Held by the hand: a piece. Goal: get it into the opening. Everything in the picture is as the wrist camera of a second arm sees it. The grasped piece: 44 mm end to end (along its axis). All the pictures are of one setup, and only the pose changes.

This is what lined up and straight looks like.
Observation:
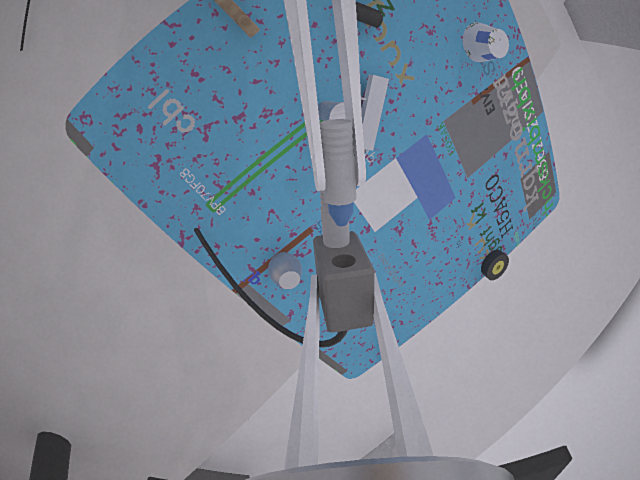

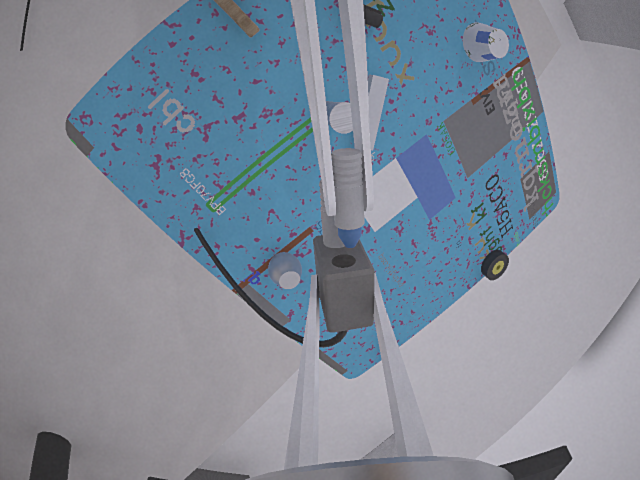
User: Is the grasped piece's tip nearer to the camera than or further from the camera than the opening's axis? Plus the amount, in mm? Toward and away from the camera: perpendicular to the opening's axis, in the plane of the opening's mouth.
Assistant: Further, 4.0 mm
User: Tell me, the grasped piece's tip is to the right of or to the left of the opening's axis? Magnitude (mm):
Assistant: Right, 3.3 mm
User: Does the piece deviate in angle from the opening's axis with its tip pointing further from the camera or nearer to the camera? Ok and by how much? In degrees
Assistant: 0°
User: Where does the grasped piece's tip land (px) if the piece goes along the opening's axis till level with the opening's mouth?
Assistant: [350, 255]
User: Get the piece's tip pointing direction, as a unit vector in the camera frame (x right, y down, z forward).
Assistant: [0.08, 0.87, 0.49]

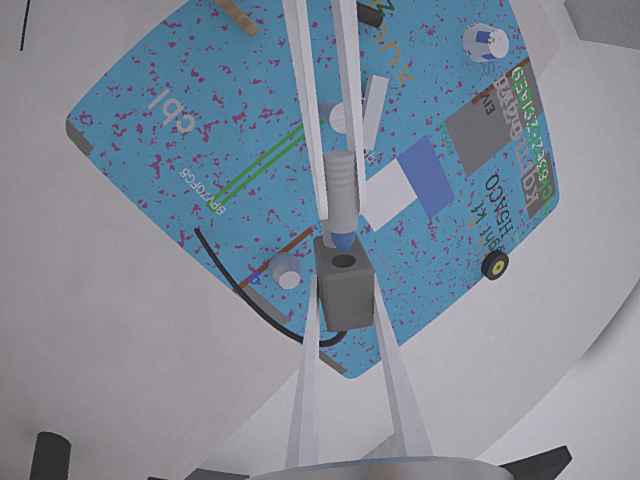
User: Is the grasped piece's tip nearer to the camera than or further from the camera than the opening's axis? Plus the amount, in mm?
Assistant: Further, 0.2 mm
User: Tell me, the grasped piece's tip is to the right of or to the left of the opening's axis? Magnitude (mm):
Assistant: Right, 0.2 mm
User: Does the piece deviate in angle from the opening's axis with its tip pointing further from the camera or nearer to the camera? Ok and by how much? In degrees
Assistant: 0°
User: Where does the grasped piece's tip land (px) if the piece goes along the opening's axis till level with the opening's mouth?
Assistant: [344, 260]
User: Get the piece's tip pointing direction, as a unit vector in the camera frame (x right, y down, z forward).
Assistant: [0.08, 0.87, 0.50]

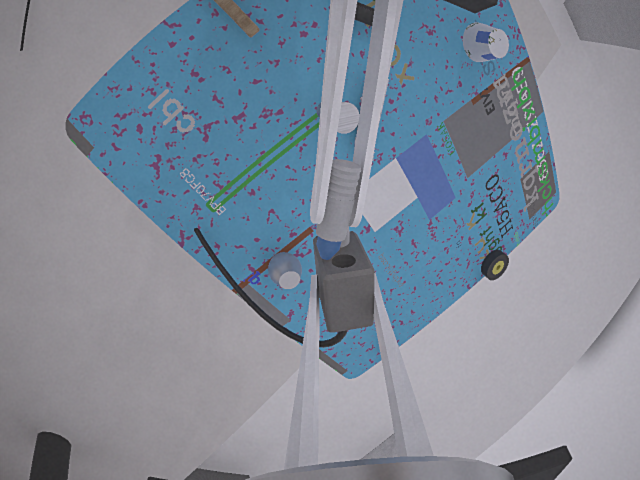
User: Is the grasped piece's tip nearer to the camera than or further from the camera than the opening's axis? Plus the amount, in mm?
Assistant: Nearer, 0.3 mm
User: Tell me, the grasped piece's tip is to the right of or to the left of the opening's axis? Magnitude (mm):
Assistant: Left, 8.1 mm
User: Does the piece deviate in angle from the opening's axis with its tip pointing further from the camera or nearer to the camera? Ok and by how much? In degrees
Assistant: Nearer, 2°
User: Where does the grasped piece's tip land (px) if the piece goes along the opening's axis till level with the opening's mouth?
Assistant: [326, 262]
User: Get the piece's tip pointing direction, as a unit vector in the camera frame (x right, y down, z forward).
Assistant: [-0.18, 0.87, 0.46]

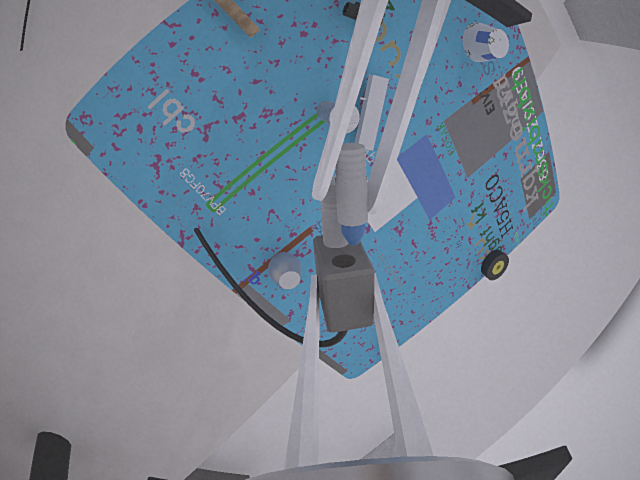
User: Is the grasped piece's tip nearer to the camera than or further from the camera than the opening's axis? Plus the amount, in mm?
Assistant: Further, 1.9 mm
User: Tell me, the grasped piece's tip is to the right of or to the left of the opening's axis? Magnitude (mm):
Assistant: Right, 4.8 mm
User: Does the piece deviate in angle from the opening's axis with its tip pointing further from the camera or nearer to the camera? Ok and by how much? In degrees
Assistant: 0°
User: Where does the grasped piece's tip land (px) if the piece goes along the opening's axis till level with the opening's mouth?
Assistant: [354, 258]
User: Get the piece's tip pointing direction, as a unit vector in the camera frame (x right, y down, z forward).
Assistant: [0.08, 0.87, 0.49]

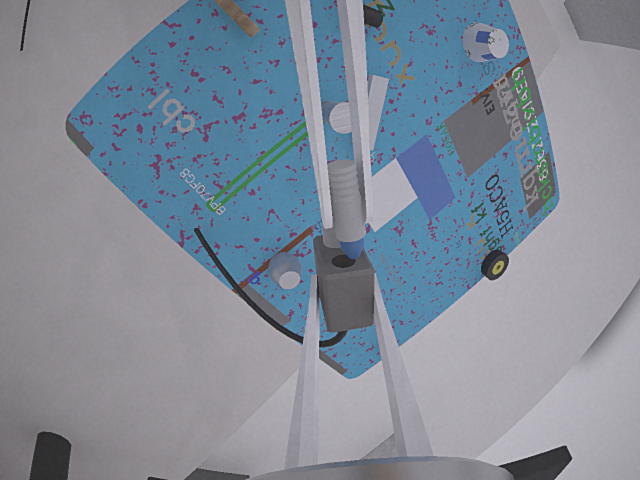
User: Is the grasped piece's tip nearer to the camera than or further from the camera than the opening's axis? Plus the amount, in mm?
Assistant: Further, 0.4 mm
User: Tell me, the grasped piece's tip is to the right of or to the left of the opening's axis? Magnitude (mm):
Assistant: Right, 4.9 mm
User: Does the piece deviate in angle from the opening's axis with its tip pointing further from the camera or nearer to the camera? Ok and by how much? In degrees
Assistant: Further, 1°
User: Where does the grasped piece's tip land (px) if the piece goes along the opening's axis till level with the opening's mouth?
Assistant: [354, 259]
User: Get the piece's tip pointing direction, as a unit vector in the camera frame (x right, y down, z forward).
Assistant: [0.18, 0.85, 0.50]

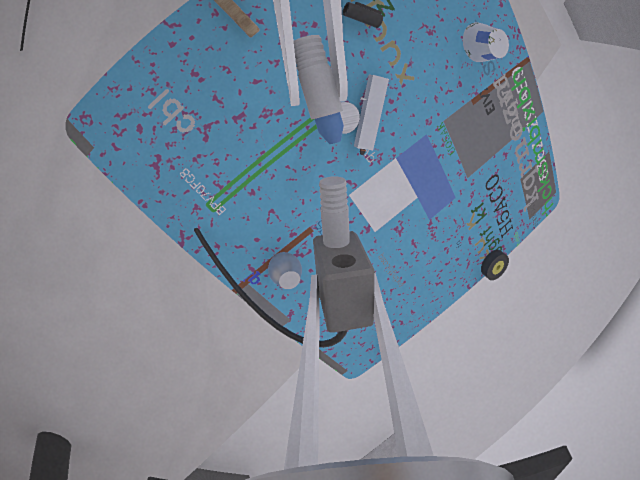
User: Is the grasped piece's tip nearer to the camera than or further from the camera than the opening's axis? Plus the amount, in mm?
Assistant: Further, 5.4 mm
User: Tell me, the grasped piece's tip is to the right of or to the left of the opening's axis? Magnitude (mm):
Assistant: Left, 0.8 mm
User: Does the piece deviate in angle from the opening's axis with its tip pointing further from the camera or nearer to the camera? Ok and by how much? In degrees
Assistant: Nearer, 7°
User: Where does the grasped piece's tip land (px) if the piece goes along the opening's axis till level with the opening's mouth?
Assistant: [341, 254]
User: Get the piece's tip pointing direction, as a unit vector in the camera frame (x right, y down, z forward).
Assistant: [0.27, 0.89, 0.36]

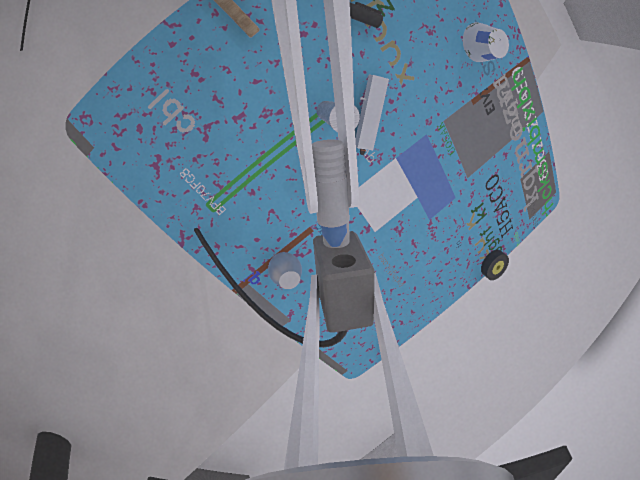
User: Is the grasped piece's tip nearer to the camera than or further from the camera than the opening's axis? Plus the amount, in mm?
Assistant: Nearer, 4.8 mm
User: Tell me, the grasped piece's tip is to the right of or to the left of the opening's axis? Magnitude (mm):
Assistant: Left, 3.3 mm
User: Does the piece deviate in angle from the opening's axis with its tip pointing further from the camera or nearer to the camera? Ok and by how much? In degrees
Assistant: 0°
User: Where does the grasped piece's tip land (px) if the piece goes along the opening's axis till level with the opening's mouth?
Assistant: [336, 267]
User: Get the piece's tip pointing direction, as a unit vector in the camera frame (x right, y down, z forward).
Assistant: [0.09, 0.86, 0.50]
